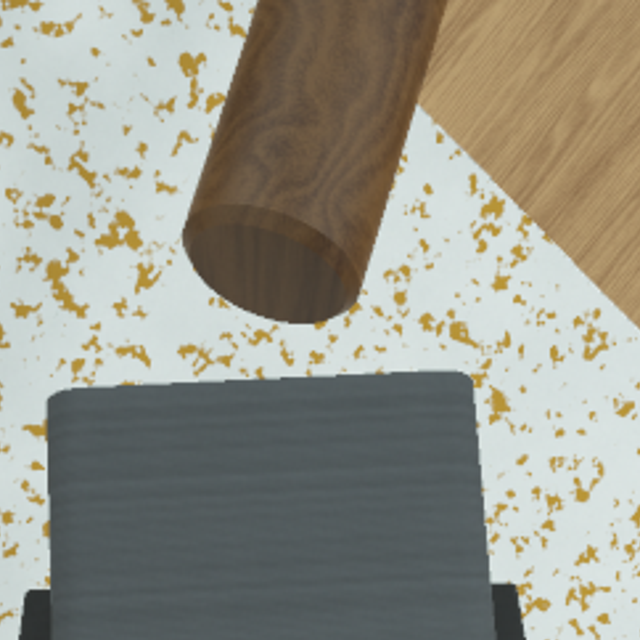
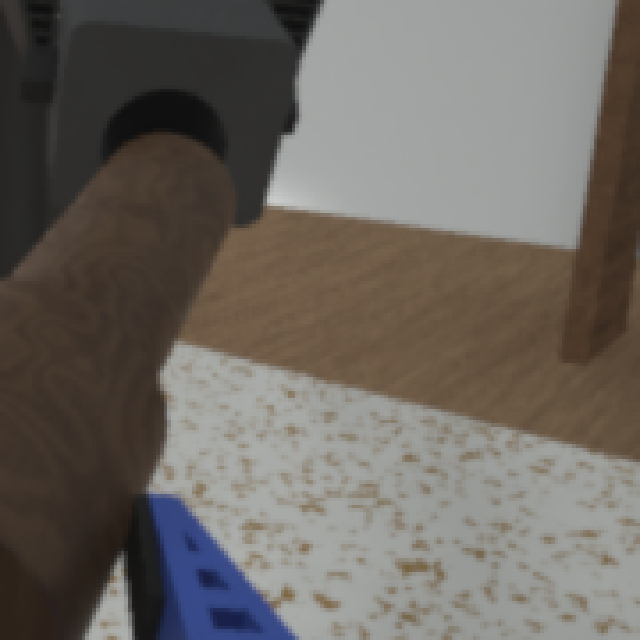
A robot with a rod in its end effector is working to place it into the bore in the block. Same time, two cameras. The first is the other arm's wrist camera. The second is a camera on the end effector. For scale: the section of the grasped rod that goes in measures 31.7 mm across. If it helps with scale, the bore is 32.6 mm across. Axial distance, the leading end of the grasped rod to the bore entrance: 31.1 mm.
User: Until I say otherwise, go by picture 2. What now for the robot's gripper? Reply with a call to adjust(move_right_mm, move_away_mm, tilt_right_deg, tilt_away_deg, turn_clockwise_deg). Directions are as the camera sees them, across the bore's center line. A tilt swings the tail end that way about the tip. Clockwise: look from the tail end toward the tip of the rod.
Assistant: adjust(1.4, 1.8, 18, 9, 0)
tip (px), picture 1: (267, 278)
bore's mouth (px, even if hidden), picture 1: (265, 459)
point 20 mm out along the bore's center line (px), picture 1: (259, 345)
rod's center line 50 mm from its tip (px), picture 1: (348, 20)
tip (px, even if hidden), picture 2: (168, 196)
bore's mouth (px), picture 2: (163, 149)
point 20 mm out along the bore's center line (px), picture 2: (171, 181)
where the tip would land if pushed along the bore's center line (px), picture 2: (156, 144)
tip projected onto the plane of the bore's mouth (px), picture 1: (277, 456)
